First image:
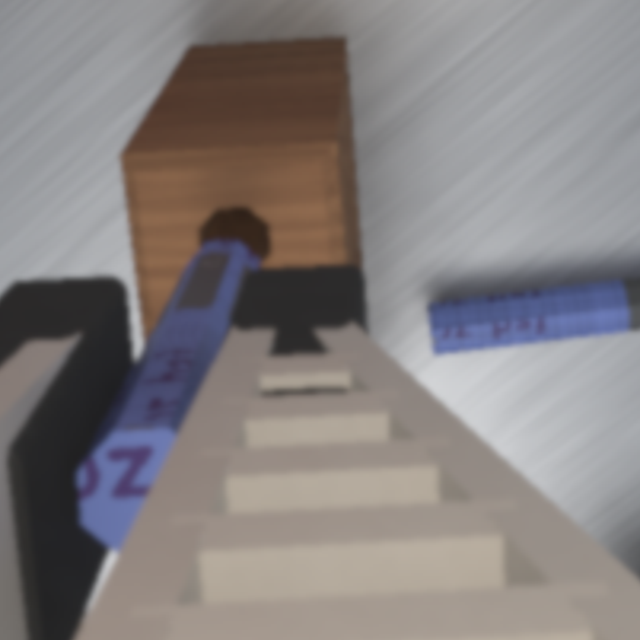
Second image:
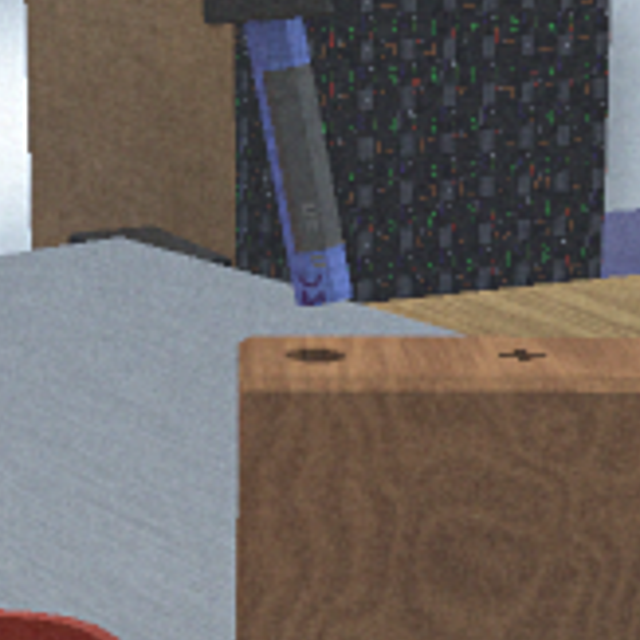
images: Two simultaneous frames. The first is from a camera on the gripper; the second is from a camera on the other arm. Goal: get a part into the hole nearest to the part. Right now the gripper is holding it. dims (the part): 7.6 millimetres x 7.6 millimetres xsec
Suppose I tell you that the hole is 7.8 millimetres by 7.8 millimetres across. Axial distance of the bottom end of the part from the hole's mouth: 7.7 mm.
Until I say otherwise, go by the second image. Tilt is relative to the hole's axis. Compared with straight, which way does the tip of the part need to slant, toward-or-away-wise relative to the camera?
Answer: Away from the camera
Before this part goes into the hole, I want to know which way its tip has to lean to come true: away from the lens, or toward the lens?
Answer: Away from the lens
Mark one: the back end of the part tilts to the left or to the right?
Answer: left
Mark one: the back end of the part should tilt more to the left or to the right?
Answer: right
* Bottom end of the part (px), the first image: [224, 276]
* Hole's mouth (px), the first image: [234, 242]
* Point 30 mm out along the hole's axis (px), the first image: [200, 362]
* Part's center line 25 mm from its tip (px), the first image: [203, 334]
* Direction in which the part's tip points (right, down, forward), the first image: [-0.07, -0.11, 0.99]
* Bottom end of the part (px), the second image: [323, 299]
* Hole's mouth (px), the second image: [316, 354]
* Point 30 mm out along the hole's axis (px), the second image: [318, 134]
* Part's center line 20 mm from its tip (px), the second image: [297, 153]
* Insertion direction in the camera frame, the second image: [0.03, 0.96, 0.30]
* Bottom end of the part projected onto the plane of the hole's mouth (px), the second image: [323, 355]
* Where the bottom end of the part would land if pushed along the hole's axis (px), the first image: [232, 249]
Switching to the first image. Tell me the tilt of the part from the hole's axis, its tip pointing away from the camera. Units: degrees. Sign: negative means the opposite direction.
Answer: 11
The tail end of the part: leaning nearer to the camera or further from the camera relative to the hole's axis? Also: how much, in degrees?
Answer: 11° nearer
